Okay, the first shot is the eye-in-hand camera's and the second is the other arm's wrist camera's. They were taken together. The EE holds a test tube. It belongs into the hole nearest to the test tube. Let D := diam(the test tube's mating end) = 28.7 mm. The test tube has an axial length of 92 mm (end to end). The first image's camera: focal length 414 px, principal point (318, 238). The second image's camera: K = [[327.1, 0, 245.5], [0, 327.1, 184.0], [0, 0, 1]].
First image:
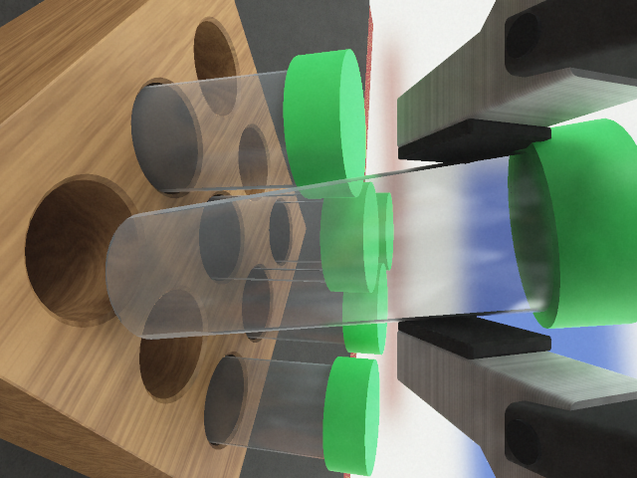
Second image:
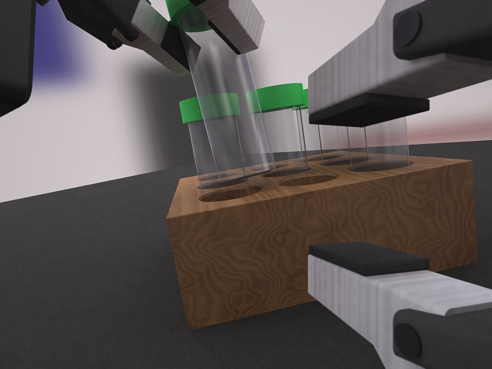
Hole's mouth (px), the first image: (95, 250)
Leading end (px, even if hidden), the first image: (149, 275)
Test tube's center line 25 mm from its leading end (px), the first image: (248, 263)
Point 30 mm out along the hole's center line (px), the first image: (222, 251)
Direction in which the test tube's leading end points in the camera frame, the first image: [-0.96, 0.12, 0.27]
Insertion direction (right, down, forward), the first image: [-0.96, 0.00, 0.26]
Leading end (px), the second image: (248, 176)
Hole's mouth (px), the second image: (230, 193)
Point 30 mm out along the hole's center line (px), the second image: (219, 132)
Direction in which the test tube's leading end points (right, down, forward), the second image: [0.25, 0.96, 0.08]
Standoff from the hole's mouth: 7 mm
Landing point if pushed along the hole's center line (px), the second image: (250, 189)
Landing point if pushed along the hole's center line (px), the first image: (125, 274)

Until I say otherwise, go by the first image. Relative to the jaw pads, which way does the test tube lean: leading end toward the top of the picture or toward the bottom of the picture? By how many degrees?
Down, 7°

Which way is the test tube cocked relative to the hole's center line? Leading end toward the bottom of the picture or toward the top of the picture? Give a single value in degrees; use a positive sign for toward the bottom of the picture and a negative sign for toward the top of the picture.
+7

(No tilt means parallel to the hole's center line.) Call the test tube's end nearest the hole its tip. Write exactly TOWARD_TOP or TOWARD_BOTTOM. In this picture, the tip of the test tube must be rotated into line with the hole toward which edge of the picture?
TOWARD_TOP

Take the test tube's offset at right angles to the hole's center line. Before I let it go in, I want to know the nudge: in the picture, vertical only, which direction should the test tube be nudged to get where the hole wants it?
Up

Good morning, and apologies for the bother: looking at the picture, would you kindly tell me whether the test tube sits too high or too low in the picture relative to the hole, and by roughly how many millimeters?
Too low, by 5 mm

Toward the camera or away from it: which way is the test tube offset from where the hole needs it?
Away

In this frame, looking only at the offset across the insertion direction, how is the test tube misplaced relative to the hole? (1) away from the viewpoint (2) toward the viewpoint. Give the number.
1

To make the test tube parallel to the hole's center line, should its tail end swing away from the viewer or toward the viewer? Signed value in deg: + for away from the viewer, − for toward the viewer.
+1
